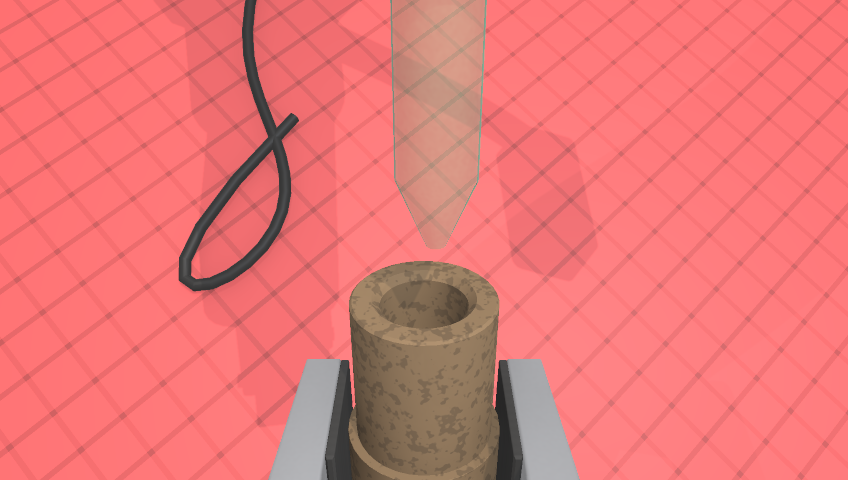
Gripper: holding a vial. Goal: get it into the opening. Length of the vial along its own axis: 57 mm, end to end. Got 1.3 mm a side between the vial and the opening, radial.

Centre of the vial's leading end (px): (435, 244)
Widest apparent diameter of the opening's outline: 89 px
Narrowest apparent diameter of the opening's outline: 49 px
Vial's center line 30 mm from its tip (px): (438, 25)
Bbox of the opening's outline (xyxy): [379, 274, 468, 323]
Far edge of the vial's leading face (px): (435, 240)
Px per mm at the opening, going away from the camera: 3.5
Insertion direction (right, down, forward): [0.00, 0.88, 0.47]
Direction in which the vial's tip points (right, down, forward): [0.00, 0.88, 0.47]
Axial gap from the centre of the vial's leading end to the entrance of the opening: 11.3 mm
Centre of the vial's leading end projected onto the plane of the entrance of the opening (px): (434, 310)
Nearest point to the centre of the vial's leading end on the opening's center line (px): (424, 232)
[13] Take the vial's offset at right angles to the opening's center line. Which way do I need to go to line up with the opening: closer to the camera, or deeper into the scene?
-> Deeper into the scene.
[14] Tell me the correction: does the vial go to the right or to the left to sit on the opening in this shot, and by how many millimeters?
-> To the left, 1.7 millimeters
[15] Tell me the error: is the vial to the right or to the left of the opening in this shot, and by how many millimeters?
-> To the right, 1.7 millimeters
